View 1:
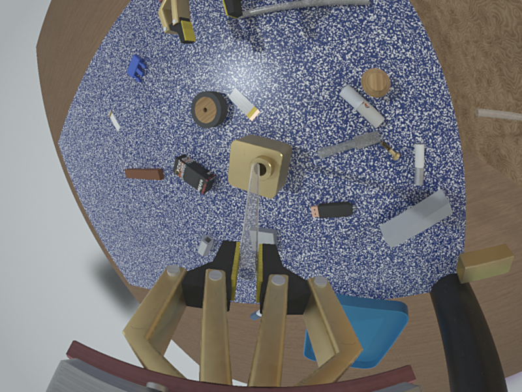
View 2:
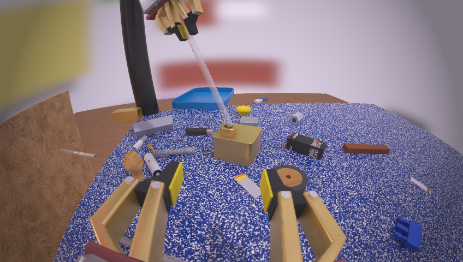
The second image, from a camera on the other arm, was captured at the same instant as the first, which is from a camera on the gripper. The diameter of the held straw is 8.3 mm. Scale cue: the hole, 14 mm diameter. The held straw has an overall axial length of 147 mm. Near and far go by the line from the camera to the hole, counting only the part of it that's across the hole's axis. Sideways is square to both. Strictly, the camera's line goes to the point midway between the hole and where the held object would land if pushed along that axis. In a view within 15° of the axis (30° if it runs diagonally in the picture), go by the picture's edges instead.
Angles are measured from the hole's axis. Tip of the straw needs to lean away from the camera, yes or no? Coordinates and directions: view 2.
Yes

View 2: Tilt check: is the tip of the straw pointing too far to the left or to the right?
right

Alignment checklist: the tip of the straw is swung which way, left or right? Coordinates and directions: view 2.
right

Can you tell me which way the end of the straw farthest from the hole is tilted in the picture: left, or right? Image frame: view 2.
Left

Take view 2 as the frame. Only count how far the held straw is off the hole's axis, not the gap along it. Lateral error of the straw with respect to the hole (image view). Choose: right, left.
Right

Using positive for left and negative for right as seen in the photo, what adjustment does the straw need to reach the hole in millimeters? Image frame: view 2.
+3.0 mm

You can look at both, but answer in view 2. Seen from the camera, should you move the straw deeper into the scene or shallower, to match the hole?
Deeper
